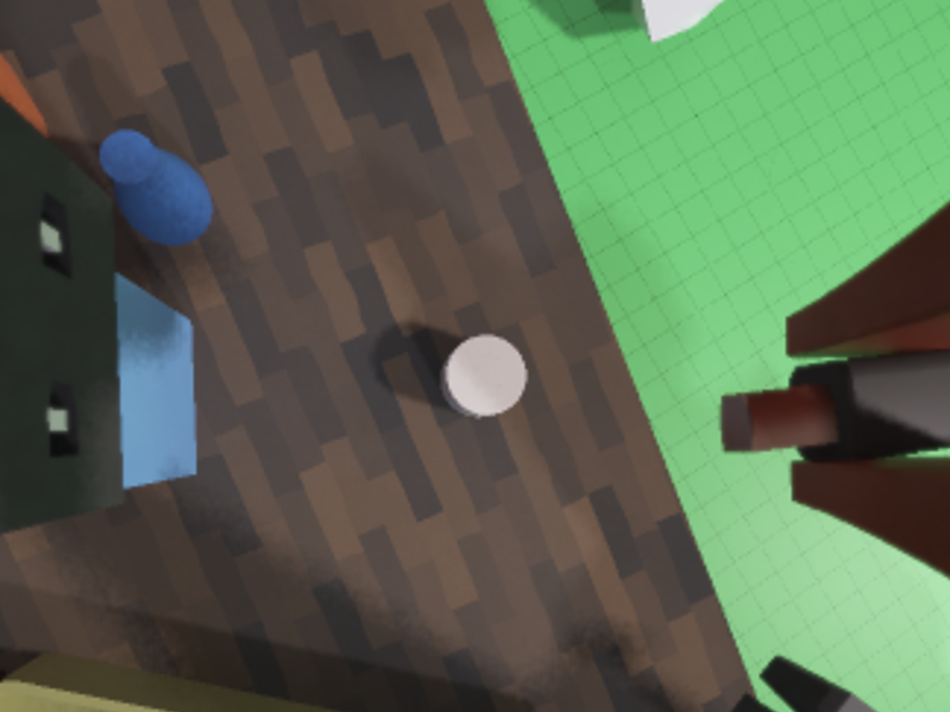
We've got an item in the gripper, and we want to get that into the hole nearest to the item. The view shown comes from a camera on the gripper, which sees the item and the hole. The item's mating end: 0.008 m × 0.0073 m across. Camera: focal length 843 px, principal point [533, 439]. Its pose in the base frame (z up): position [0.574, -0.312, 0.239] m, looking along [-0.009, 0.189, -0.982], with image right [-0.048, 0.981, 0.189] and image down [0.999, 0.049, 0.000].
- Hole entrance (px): [63, 419]
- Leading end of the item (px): [734, 423]
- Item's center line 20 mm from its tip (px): [872, 406]
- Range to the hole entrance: 10.4 cm
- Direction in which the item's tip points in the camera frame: [-0.96, 0.11, -0.26]
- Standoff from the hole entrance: 76.6 mm
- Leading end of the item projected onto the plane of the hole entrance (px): [61, 446]
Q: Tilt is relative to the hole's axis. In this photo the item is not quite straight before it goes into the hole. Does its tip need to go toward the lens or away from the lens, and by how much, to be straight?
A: Away from the lens, 4°
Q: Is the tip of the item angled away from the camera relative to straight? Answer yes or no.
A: no
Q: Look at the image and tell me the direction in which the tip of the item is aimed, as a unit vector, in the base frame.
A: [0.16, -0.98, 0.08]
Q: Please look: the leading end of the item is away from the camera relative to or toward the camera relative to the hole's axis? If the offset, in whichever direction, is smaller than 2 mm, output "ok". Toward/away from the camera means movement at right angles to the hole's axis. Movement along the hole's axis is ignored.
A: ok
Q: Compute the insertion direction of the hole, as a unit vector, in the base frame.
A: [0.09, -1.00, 0.00]
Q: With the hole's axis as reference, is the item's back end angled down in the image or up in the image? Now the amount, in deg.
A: 4° up
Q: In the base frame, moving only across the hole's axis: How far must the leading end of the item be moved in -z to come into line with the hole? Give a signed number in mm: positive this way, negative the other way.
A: 1.0
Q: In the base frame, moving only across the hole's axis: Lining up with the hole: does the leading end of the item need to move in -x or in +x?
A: -x
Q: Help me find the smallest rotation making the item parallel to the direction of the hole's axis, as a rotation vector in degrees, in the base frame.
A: [4, 0, -4]
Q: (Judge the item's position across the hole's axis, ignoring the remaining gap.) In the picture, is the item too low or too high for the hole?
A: It's too low in the picture.
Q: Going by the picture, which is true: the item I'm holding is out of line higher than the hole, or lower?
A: lower
